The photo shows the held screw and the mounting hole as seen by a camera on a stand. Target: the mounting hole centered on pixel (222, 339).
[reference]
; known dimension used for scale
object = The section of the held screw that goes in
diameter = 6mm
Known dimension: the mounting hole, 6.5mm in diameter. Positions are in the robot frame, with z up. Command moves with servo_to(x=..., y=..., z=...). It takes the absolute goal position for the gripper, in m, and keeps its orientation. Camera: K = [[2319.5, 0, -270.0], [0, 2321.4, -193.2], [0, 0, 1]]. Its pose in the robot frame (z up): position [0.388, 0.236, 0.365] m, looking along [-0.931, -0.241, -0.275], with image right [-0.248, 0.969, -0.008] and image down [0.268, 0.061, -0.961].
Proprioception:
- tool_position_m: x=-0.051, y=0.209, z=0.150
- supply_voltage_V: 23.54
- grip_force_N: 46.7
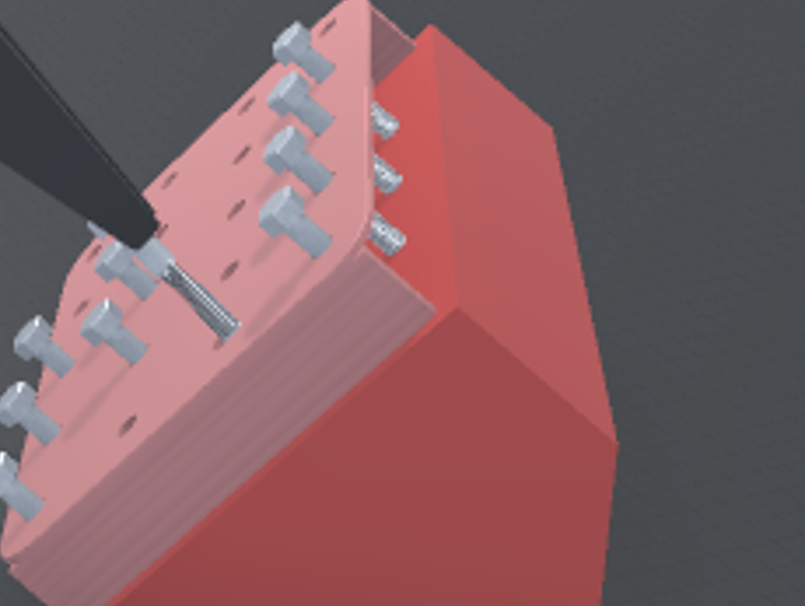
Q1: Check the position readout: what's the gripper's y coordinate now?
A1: 0.209
